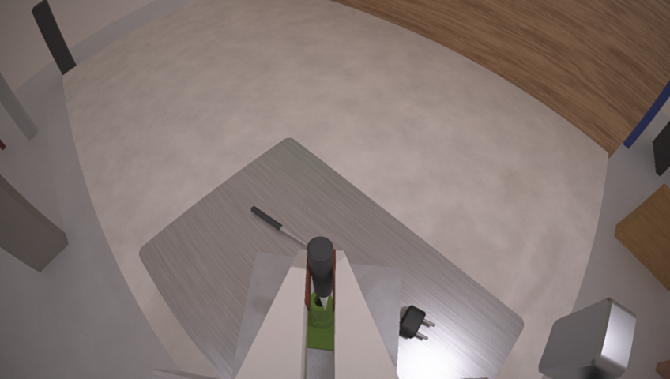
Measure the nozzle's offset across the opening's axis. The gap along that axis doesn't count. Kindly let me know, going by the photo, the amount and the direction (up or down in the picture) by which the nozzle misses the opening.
Down, 9.8 mm

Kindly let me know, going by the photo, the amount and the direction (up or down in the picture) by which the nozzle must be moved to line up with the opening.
Up, 9.8 mm

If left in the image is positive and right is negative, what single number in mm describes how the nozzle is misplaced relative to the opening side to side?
-3.4 mm
